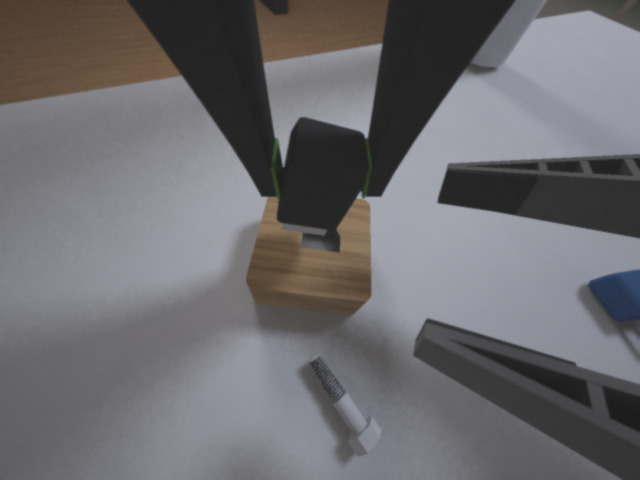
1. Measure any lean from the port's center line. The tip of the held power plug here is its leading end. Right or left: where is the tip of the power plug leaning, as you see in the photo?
left
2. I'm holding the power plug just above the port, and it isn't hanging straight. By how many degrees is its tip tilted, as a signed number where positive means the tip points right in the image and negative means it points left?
-8.8°
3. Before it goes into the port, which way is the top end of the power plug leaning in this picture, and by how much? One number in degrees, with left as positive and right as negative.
-8.8°
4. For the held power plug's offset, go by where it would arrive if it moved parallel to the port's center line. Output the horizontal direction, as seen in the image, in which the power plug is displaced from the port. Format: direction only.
left
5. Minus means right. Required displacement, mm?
-10 mm
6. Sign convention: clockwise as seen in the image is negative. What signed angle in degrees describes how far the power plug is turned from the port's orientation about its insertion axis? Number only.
5.3
